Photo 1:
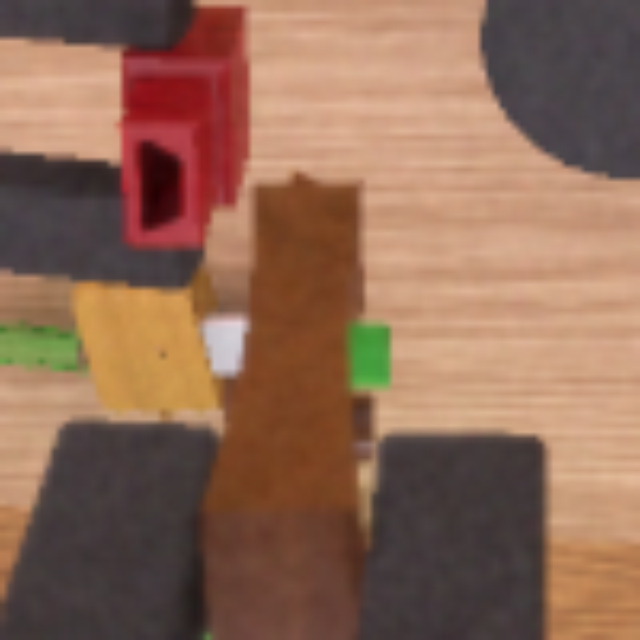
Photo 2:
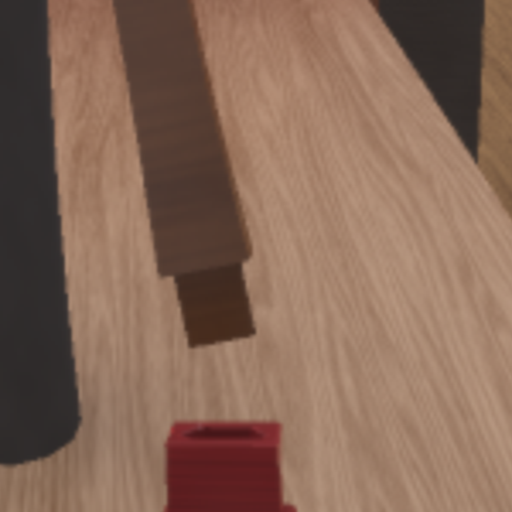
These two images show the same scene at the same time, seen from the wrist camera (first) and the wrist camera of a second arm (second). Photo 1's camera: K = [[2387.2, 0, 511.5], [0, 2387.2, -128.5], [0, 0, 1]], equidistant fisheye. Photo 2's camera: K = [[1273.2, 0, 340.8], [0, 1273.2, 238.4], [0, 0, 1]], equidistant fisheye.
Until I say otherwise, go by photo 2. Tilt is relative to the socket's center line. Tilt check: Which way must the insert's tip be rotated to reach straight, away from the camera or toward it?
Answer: The tip must be rotated 5° away from the camera.
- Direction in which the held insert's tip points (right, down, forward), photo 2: [0.19, 0.97, 0.12]
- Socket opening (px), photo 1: (160, 188)
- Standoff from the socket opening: 6.0 mm
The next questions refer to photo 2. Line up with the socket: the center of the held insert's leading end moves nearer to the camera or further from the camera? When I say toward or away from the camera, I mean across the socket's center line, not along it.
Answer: Nearer
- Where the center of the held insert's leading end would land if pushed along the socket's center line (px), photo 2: (224, 391)
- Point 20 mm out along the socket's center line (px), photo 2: (219, 238)
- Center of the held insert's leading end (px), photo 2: (223, 339)
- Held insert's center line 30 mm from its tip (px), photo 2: (167, 73)
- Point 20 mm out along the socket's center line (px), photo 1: (123, 303)
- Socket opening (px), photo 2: (224, 431)
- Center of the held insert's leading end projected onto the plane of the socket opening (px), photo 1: (317, 180)
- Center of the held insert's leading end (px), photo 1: (311, 213)
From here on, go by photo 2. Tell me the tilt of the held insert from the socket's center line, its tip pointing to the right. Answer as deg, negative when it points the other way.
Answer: 11
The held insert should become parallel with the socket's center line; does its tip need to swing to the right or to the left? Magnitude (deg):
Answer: Left, 11°
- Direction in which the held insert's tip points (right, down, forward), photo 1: [-0.06, -0.13, 0.99]
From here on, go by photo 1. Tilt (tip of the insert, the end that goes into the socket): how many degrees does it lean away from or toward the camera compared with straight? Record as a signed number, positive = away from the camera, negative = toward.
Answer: 12°
